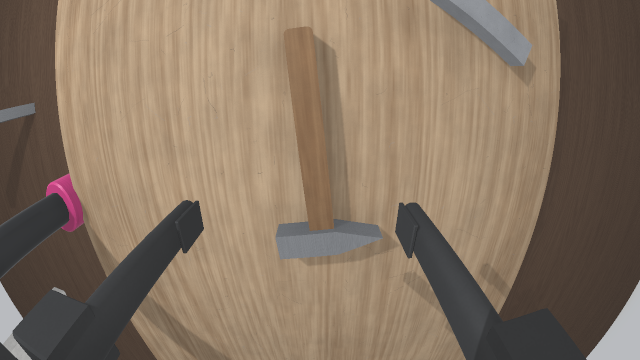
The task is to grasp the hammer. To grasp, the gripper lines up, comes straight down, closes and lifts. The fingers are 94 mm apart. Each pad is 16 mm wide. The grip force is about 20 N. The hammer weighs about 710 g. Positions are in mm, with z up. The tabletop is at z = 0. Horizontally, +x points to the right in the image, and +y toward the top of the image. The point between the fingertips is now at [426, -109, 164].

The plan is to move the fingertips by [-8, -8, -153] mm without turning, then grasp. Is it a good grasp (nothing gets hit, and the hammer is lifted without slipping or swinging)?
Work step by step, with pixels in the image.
Open fingertips: [255, 153] and [347, 154]
Their height above the table: 11 mm
Way in: clear.
The fingers overlap it by 11 mm from their tips.
Width at the pads: 30 mm
Once gripped, the pads press on it about 15° from head-on.
Weight: about 710 g
Center of mass: [318, 228], 84 mm horizontally from the middle of where it's gripped
That's more twist than the pads can resist.
Answer: No.
